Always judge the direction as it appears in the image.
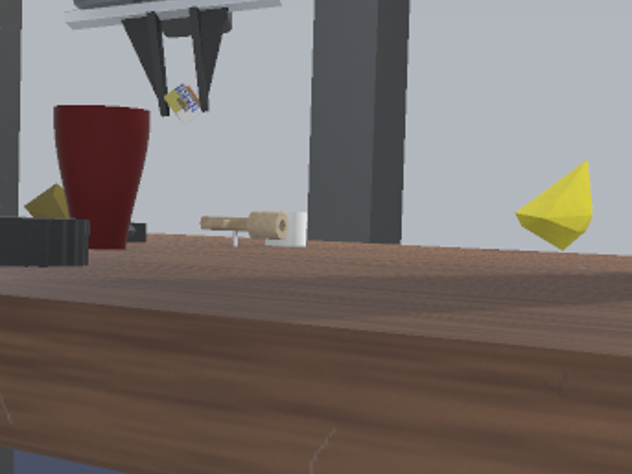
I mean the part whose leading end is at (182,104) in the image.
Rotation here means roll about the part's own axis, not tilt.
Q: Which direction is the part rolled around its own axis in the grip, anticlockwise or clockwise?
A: Anticlockwise
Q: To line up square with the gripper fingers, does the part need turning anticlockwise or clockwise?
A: Clockwise
